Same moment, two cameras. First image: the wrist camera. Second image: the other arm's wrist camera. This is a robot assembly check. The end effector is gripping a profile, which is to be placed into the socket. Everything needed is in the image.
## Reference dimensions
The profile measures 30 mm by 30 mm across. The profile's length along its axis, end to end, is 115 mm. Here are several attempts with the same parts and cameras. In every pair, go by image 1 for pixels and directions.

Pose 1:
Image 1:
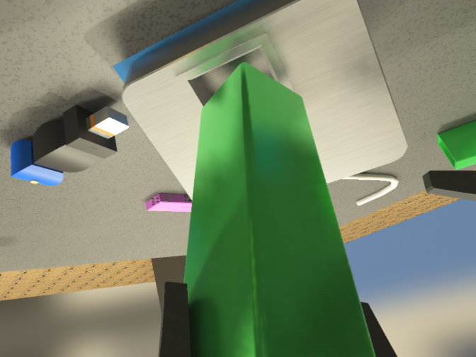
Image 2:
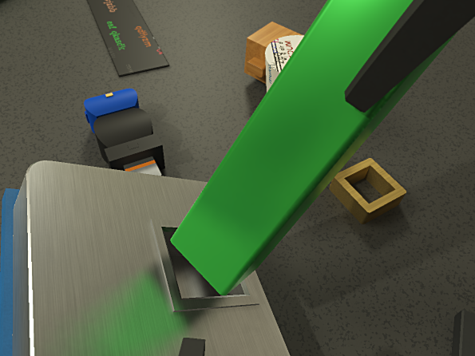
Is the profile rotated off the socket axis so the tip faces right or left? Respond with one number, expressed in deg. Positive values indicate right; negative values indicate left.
5.7

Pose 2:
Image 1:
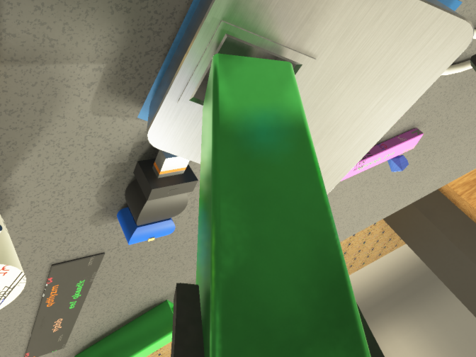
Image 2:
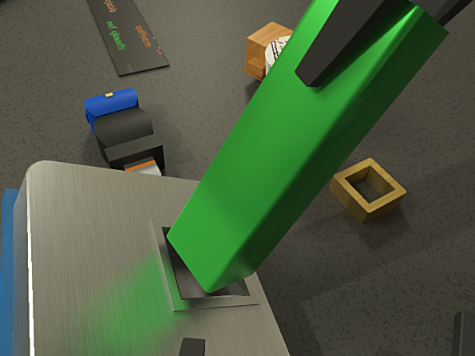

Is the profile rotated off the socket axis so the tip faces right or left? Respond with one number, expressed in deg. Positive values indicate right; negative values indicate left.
5.0

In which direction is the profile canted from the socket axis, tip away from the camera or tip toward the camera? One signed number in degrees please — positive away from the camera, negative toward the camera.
-4.0

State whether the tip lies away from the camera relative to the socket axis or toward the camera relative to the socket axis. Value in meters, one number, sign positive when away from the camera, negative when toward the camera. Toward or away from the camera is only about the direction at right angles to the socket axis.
0.000
